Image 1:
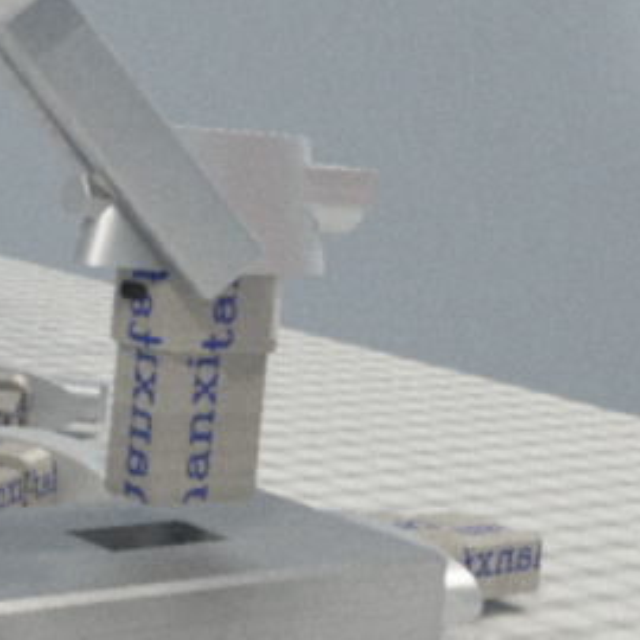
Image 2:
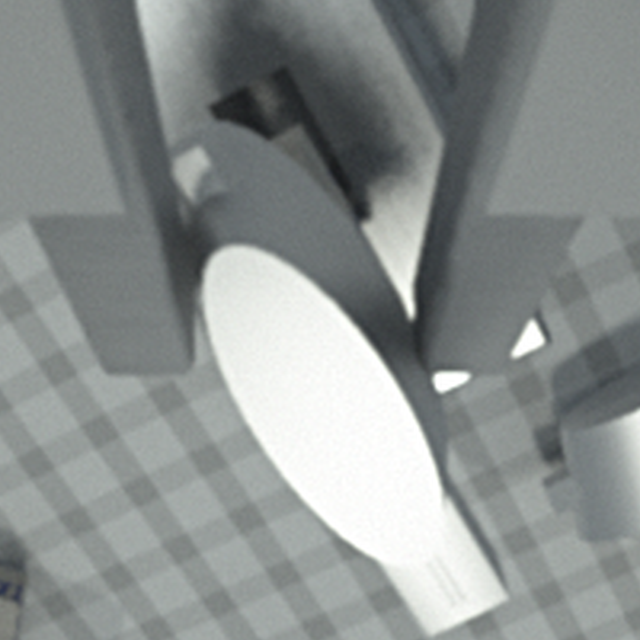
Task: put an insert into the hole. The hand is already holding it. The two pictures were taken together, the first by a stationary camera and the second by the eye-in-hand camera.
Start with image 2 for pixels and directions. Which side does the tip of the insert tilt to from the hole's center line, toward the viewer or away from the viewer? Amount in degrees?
toward, 1 degree
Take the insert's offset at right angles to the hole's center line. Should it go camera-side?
Yes.
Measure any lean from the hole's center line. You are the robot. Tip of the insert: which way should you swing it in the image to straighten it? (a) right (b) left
a
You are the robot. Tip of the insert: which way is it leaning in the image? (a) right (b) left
b
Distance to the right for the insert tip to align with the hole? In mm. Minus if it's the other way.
-3.1
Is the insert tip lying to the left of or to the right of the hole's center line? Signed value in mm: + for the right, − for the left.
3.1
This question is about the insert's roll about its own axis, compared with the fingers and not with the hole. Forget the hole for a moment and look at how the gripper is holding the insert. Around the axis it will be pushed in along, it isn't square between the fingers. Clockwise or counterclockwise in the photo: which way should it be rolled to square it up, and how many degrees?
clockwise, 30 degrees
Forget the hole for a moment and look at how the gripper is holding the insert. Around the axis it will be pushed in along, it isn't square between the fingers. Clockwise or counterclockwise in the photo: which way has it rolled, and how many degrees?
counterclockwise, 30 degrees
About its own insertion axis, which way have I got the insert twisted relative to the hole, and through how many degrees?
Counterclockwise, through 2 degrees.
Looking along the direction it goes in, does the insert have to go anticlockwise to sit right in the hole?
No
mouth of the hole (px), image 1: (147, 535)
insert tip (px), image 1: (179, 496)
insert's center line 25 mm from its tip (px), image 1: (192, 353)
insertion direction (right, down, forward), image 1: [-0.08, 1.00, 0.04]
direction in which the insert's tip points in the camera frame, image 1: [-0.09, 1.00, 0.00]
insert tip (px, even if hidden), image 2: (306, 209)
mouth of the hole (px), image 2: (287, 159)
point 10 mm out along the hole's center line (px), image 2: (286, 179)
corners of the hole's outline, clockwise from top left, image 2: (206, 106), (285, 65), (366, 212), (289, 250)
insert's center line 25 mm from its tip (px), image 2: (313, 273)
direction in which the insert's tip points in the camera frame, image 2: [-0.03, -0.50, 0.86]
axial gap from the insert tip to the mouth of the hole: 6.5 mm
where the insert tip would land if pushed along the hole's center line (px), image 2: (306, 195)
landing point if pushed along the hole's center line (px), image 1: (176, 533)
